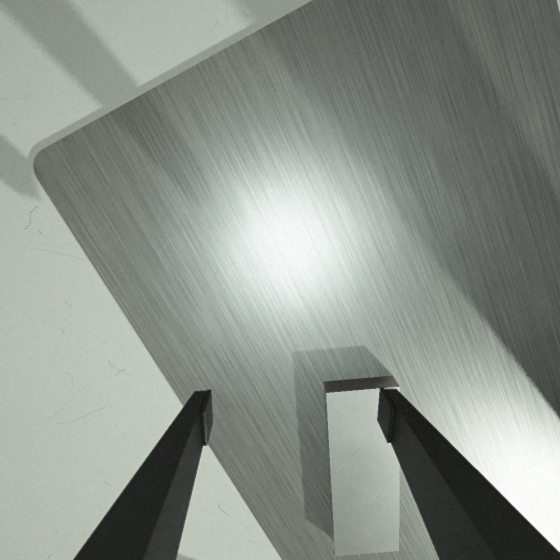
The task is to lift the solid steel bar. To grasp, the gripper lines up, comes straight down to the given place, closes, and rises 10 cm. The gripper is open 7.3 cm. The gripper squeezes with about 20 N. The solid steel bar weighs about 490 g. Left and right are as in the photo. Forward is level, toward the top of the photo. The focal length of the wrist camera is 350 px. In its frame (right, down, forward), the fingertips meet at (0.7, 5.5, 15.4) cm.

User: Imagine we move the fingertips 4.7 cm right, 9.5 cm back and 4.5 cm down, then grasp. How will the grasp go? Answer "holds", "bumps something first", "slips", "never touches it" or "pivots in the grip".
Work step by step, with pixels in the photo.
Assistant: Open fingertips: (305, 492) and (419, 490)
Their height above the table: 0.7 cm
Way in: clear.
The fingers overlap it by 0.5 cm from their tips.
Width at the pads: 4.2 cm
Once gripped, the pads press on it about 5° from head-on.
Weight: about 490 g
Center of mass: (362, 469), 1.6 cm horizontally from the middle of where it's gripped
The pads can hold that.
Answer: holds

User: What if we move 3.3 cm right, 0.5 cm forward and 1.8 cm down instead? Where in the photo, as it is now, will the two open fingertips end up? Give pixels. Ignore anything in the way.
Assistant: (285, 372) and (434, 371)

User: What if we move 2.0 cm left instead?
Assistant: (165, 406) and (332, 404)

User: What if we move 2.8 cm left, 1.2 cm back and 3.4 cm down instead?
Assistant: (171, 387) and (306, 385)
